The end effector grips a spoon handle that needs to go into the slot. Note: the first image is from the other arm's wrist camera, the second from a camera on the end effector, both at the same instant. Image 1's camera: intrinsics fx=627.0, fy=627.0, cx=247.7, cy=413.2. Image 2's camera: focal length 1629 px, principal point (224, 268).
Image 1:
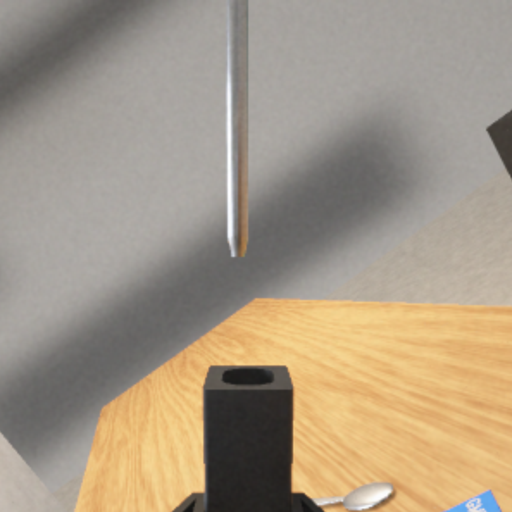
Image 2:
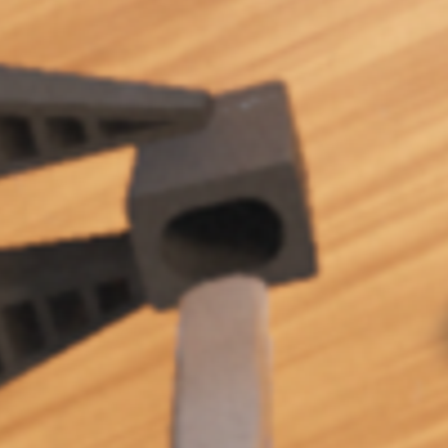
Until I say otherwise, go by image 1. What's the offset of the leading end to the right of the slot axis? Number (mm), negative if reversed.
-2

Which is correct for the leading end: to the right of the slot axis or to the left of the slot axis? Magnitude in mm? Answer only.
2 mm left

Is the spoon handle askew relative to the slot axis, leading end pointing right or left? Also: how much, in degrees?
0.0°

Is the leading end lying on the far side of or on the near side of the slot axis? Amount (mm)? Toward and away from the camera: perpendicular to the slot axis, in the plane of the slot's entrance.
1 mm to the far side

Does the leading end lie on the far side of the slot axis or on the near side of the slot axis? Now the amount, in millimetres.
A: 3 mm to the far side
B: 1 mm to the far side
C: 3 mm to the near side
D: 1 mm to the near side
B

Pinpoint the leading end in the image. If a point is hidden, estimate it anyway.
(238, 256)

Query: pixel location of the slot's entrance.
(248, 376)

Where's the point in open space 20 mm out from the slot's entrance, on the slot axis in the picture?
(248, 281)

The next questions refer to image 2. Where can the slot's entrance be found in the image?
(222, 239)

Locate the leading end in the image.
(224, 288)

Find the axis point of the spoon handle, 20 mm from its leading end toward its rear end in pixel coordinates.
(222, 351)

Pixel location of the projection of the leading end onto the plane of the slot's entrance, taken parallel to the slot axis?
(225, 224)

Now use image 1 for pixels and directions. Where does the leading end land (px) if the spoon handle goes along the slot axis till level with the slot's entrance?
(238, 375)

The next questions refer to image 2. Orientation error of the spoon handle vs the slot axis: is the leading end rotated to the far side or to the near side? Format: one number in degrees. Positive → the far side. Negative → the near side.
0.0

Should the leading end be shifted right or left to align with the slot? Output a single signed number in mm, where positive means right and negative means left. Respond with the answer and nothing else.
0
